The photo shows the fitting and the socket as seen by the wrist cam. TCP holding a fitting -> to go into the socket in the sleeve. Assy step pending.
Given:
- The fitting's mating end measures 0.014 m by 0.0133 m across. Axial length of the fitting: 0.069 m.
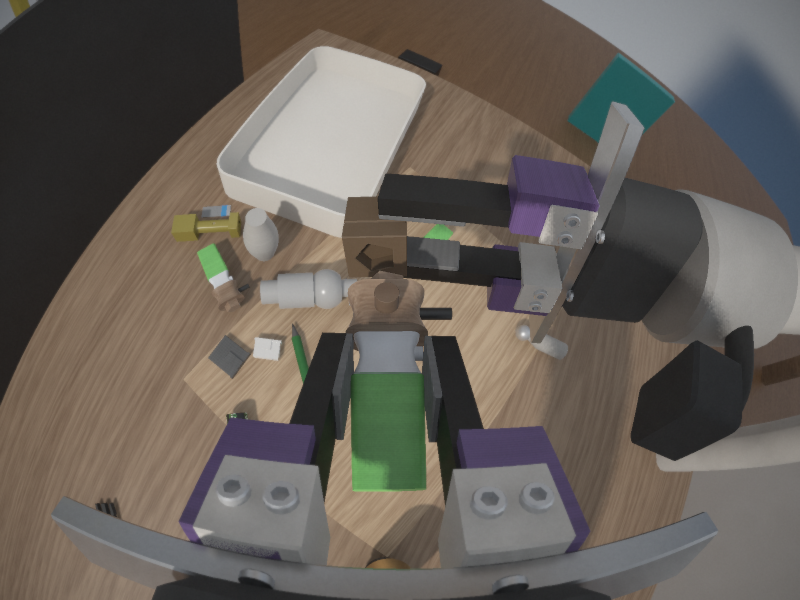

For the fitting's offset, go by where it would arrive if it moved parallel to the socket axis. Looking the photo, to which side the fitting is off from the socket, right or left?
Right

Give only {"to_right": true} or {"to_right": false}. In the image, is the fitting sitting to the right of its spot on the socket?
{"to_right": true}

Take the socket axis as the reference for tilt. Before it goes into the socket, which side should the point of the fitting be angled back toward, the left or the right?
It should be angled back toward the right.

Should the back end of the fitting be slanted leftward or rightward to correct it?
It should be slanted leftward.

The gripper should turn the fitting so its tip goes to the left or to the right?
So the tip goes to the right.

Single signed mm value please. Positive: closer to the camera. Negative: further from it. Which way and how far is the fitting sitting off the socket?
-2.8
